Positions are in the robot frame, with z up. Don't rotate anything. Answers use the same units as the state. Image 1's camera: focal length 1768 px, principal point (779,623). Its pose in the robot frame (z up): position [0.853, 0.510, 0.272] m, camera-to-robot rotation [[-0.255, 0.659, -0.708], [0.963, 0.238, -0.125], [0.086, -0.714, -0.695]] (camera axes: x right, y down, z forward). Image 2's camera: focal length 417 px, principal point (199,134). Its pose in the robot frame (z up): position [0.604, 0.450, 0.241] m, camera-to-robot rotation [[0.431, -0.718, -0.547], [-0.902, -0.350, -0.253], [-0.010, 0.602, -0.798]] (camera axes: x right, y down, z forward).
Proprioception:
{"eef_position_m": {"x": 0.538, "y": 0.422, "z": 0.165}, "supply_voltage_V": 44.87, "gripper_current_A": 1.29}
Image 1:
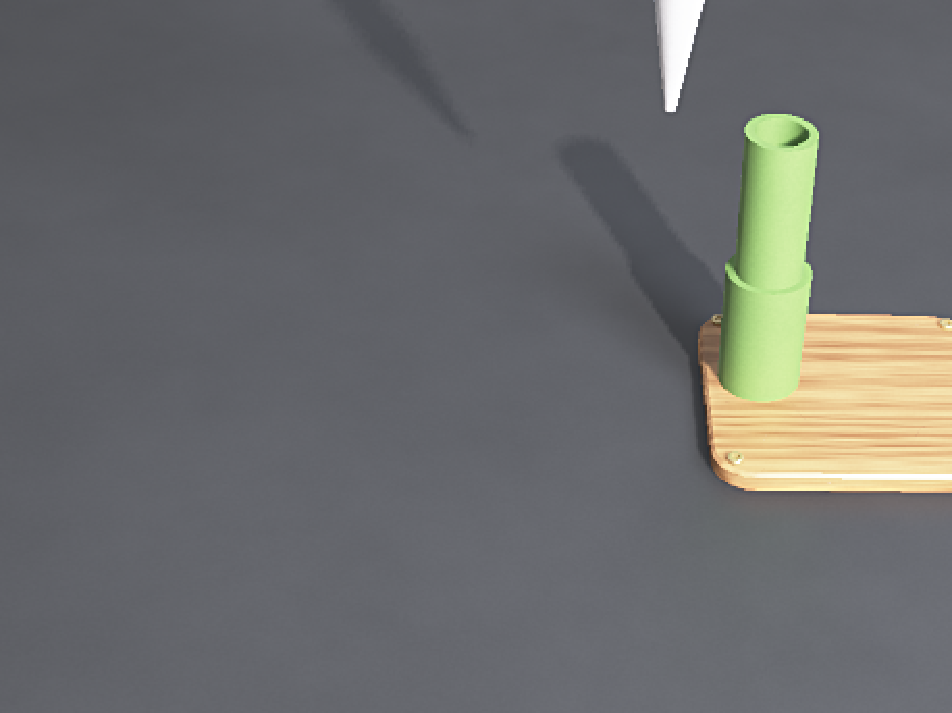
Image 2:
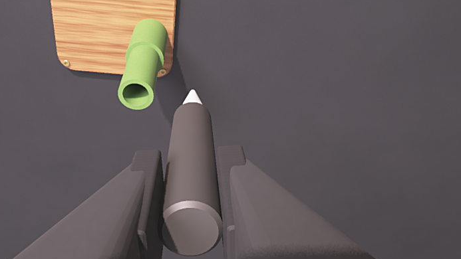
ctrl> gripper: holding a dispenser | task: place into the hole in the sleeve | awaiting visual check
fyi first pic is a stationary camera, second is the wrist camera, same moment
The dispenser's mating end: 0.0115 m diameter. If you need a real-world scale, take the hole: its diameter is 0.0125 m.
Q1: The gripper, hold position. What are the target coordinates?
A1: {"x": 0.538, "y": 0.422, "z": 0.165}
